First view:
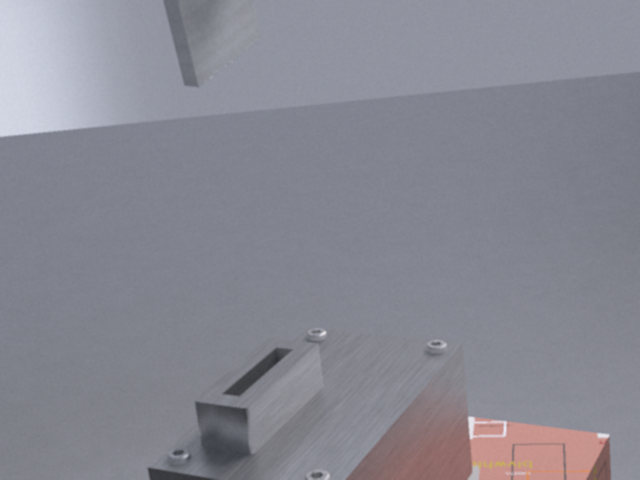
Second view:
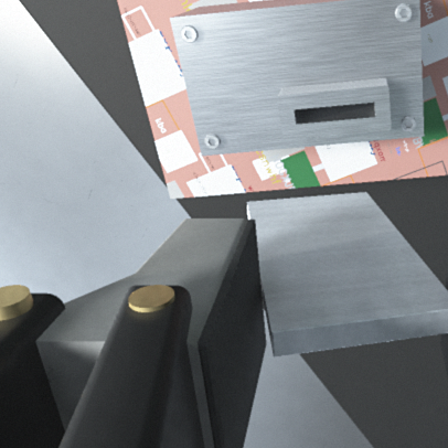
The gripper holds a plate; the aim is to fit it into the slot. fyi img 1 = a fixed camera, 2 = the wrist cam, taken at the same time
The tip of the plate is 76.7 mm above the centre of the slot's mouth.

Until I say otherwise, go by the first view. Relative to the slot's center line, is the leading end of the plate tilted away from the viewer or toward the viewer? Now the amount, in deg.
away, 13 deg
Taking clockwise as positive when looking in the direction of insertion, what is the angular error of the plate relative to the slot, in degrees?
5°
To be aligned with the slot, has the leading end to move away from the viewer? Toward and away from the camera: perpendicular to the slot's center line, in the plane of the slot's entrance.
no
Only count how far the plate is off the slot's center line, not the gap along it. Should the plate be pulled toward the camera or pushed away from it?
pulled
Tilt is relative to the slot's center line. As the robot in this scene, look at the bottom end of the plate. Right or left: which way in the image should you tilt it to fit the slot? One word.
left
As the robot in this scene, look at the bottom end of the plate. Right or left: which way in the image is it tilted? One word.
right
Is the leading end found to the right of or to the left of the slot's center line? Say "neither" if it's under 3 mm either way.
neither
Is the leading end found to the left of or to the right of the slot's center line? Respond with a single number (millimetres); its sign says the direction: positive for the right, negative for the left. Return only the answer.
2
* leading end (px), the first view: (224, 61)
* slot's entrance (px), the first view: (258, 370)
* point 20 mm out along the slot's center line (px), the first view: (248, 296)
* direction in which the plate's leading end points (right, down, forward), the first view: [0.17, 0.83, 0.53]
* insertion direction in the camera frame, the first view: [0.11, 0.94, 0.32]
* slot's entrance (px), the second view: (334, 113)
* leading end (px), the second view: (308, 205)
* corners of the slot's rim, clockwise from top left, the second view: (293, 109), (374, 102), (375, 117), (295, 124)
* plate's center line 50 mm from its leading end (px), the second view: (363, 319)
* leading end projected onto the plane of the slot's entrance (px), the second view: (323, 114)
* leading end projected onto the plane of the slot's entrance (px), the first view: (265, 364)
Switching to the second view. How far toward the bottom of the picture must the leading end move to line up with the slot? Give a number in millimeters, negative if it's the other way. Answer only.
0
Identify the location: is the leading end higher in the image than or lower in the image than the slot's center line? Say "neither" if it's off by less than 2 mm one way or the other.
neither
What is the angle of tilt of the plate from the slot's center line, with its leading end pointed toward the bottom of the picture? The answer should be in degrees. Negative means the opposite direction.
4
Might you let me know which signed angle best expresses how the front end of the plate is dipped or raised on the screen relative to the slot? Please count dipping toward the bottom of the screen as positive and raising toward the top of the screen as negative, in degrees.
+4°
